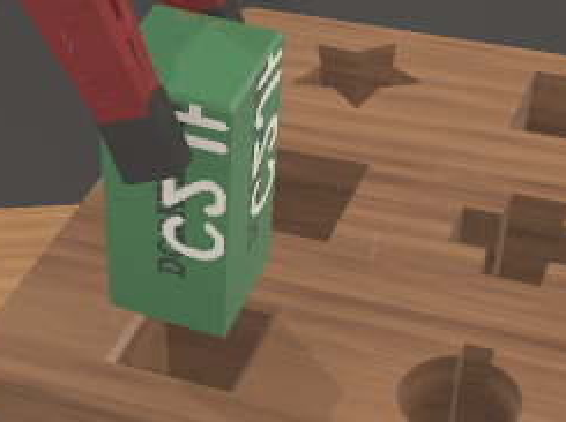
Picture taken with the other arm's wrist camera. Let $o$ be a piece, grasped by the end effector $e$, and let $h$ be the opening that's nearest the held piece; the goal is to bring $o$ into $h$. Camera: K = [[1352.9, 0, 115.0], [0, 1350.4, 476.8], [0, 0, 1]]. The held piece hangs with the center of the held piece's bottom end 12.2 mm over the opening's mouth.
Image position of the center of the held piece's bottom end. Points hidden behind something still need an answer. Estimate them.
(190, 284)

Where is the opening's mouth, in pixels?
(194, 333)

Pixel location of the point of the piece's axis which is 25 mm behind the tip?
(191, 189)

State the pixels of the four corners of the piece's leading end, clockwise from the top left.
(160, 235), (263, 263), (221, 337), (115, 306)

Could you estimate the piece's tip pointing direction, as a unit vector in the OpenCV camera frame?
[0.04, 0.62, 0.78]

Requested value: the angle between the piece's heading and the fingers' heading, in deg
25

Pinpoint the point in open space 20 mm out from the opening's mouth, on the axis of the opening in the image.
(191, 258)

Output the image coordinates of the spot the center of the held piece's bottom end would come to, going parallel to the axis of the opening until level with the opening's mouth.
(192, 329)

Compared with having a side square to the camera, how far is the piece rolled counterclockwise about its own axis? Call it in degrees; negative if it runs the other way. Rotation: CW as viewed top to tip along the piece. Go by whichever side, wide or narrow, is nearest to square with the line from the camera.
-22

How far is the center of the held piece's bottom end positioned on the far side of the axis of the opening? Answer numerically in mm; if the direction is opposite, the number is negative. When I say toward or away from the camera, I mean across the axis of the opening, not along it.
1.3

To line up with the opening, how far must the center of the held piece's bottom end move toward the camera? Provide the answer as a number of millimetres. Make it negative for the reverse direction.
1.3

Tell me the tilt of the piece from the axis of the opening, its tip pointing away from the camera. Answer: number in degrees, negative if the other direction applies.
5

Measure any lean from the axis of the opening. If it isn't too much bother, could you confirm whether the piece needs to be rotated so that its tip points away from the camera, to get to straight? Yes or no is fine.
No
